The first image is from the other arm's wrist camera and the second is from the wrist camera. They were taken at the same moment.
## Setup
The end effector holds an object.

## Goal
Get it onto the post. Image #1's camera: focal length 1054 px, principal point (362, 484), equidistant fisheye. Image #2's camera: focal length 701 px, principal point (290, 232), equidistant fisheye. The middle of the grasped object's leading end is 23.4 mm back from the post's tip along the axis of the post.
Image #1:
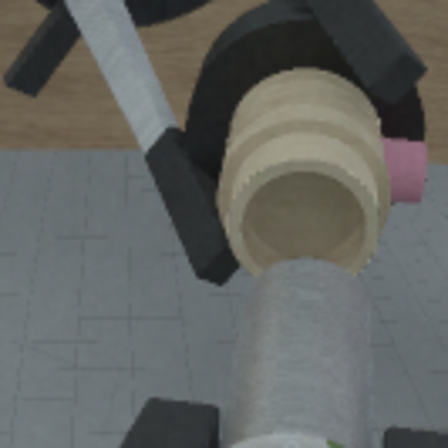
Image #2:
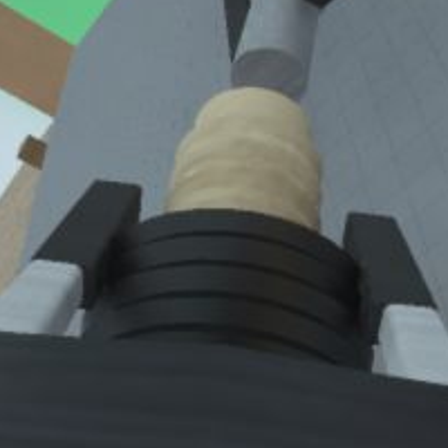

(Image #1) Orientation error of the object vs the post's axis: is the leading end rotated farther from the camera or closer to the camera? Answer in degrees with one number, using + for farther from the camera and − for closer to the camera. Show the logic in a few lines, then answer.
Leading end at (303, 228)
50 mm back along its center line: (305, 126)
If it were straight, that would be at (316, 116)
The difference has a component of 10.7 px farther from the camera
At about 4.34 px/mm, that's 10.7 / 4.34 = 2.5 mm
Its rear end leans asin(2.5 / 50) = 3° that way, so its leading end points closer to the camera
=> -3

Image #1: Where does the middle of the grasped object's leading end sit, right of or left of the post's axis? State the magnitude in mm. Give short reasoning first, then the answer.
Leading end at (303, 228), post at (306, 313)
Gap along the axis ≈ 23.4 mm
Pushed straight on, it lands at (296, 302)
Its miss has a component of 11.4 px left
Scale that way ≈ 6.66 px/mm
Offset = 11.4 / 6.66 = 1.7 mm
=> 1.7 mm left

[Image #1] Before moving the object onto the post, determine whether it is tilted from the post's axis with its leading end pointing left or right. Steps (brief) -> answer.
Leading end at (303, 228)
50 mm back along its center line: (305, 126)
If it were straight, that would be at (316, 116)
The difference has a component of 9.4 px left
At about 4.79 px/mm, that's 9.4 / 4.79 = 2.0 mm
Its rear end leans asin(2.0 / 50) = 2° that way, so its leading end points right
=> right

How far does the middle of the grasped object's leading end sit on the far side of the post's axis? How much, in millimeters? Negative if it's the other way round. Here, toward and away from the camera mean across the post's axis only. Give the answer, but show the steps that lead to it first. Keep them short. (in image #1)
Image #1: leading end at (303, 228), post at (306, 313)
Image #2: leading end at (253, 133), post at (268, 80)
Let g be the gap along the axis, d the offset away from image #1's camera, and s the offset to the right in image #1
s ≈ -1.7 mm
In image #1 it looks 14.3 mm out along the axis: 0.54 g - 0.84 d - 0.01 s = 14.3
In image #2 it looks 12.1 mm out along the axis: 0.6 g + 0.42 d + 0.68 s = 12.1
Solving: g = 23.4 mm, d = -1.9 mm
=> -1.9
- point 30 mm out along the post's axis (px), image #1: (314, 221)
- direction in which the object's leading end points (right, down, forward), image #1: [0.04, 0.64, -0.77]
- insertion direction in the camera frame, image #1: [0.00, 0.67, -0.74]
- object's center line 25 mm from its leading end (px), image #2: (242, 217)
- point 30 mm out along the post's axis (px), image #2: (250, 162)
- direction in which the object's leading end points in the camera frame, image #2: [0.05, -0.75, 0.66]
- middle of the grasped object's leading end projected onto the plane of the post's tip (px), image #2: (267, 72)
